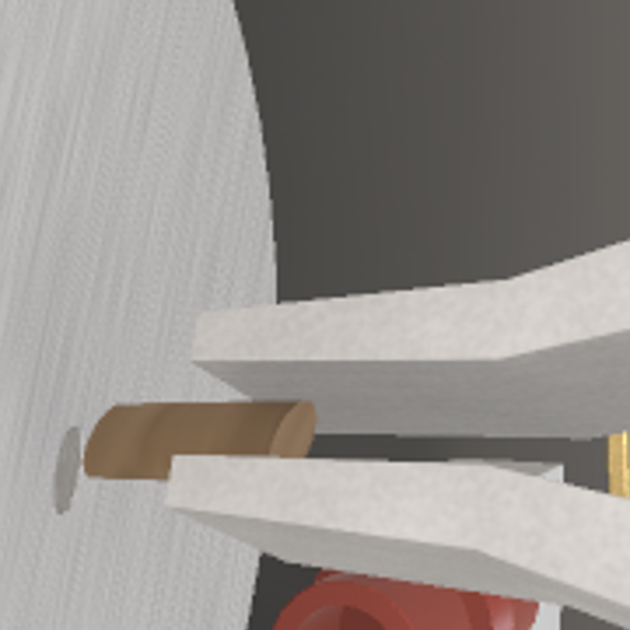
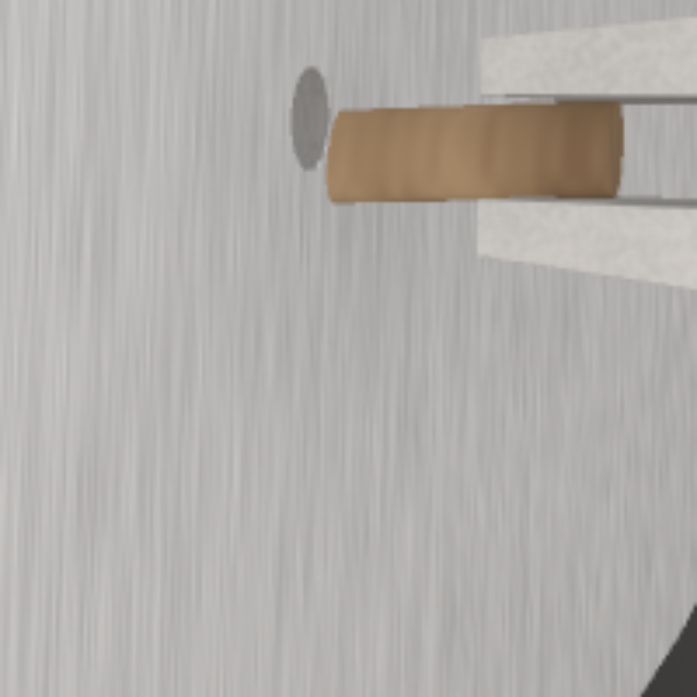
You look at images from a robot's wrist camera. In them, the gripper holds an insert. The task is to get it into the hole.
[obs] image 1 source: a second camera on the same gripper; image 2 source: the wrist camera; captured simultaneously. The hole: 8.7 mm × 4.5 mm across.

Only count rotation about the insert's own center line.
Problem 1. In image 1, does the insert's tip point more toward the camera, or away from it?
Away

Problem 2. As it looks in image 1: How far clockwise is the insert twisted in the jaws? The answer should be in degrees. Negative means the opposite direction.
21

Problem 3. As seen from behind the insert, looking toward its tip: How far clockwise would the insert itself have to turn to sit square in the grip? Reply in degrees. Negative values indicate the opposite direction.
-21
